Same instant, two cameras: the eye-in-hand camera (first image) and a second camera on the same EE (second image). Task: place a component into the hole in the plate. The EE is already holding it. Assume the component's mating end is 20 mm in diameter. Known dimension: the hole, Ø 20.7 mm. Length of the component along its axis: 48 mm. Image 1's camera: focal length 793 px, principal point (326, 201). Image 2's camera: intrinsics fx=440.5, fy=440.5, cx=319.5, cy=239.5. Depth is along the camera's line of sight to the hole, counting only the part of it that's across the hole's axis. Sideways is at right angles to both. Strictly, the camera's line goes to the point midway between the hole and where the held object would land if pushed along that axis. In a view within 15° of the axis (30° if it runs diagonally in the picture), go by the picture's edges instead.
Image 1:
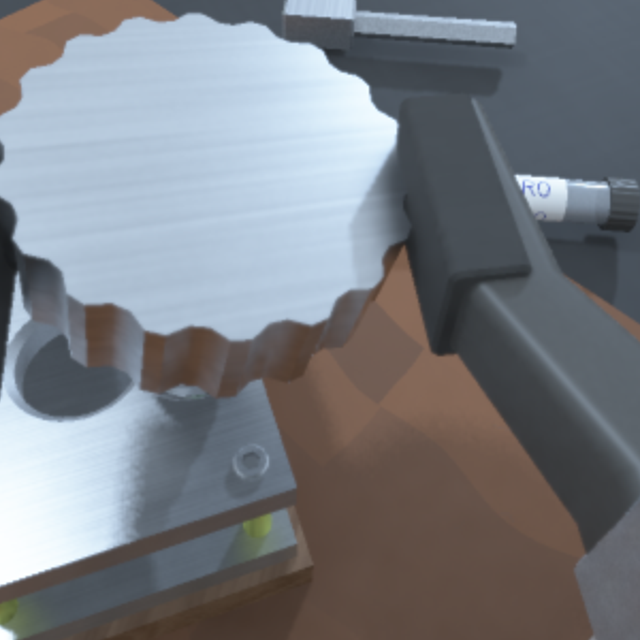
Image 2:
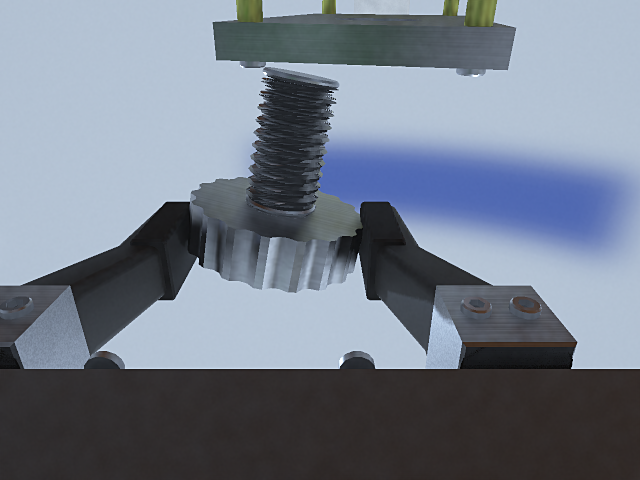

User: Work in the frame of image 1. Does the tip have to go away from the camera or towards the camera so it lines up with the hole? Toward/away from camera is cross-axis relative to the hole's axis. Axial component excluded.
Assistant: away
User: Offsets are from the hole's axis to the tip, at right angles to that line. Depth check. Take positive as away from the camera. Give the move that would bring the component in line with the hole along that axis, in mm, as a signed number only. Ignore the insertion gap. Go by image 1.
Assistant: +8.4
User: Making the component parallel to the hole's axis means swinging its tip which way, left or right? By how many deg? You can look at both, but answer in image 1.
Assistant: right, 8.6 deg
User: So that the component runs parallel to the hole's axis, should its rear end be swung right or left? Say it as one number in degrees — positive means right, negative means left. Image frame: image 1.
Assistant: -8.6
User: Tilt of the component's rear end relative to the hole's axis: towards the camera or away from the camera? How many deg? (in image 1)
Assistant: towards, 7.9 deg
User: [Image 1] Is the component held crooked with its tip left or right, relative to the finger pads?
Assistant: left
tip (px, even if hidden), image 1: (183, 346)
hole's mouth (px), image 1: (76, 356)
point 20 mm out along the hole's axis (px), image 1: (47, 285)
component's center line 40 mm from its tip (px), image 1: (208, 194)
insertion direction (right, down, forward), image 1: [-0.03, 0.67, 0.74]
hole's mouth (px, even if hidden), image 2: (375, 49)
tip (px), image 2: (302, 74)
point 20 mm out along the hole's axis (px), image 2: (370, 130)
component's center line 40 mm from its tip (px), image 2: (277, 223)
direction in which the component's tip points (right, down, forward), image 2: [0.19, -0.90, -0.38]
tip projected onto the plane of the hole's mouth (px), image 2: (301, 50)
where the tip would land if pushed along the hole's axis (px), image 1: (186, 363)
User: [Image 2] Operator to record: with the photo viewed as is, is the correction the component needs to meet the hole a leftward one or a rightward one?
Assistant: Rightward
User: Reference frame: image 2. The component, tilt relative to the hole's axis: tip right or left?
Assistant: right
